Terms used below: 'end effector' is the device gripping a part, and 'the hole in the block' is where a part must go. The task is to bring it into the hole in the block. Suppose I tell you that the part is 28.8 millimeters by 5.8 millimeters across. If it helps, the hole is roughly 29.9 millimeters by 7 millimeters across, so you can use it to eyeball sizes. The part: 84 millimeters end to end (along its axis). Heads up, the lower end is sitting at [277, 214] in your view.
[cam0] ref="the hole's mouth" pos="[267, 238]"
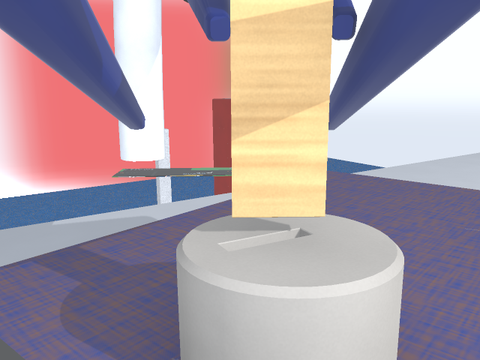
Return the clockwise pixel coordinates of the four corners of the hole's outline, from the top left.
[218, 243], [299, 228], [312, 234], [228, 251]

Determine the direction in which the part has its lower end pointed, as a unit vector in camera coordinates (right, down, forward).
[0.00, 0.98, 0.20]

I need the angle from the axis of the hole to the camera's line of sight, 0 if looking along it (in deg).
70 deg

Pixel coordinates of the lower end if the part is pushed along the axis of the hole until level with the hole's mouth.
[277, 235]

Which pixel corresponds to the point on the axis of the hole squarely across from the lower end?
[267, 218]

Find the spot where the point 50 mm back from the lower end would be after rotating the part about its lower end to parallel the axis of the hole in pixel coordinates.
[279, 49]

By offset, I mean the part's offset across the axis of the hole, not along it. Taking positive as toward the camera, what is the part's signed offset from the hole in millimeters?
-4 mm

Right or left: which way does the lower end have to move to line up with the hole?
left

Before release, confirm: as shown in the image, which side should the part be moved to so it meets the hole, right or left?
Left

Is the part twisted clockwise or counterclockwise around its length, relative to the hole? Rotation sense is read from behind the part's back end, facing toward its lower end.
clockwise
